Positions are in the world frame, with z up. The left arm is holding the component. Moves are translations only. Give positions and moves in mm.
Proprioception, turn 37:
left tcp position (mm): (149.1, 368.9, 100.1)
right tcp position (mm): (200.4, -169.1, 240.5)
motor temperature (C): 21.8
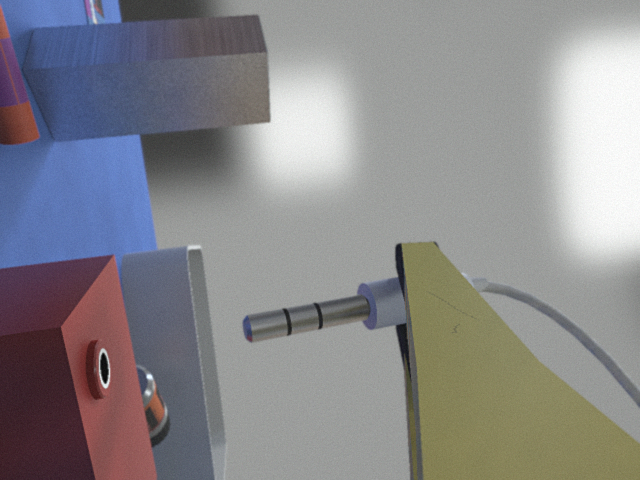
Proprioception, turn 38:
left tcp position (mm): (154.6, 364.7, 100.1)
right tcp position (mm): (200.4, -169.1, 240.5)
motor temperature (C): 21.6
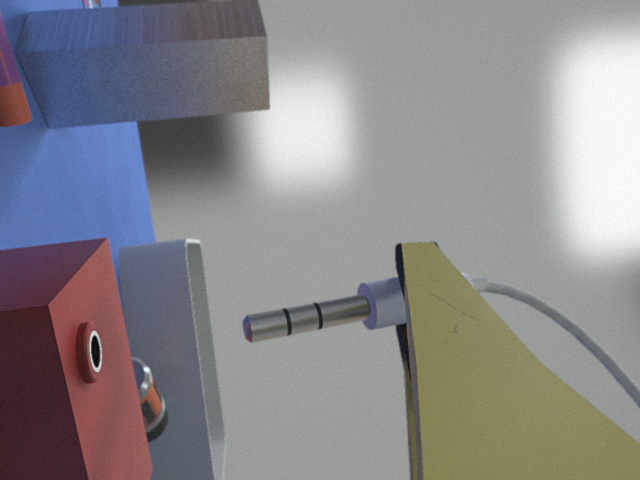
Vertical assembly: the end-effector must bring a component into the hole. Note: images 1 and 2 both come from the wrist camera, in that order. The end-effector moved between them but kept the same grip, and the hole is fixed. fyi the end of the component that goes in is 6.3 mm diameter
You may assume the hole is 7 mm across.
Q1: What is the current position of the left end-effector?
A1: (154.6, 364.7, 100.1)
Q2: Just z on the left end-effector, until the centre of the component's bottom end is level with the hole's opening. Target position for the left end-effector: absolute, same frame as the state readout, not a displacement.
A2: (154.6, 364.7, 68.2)
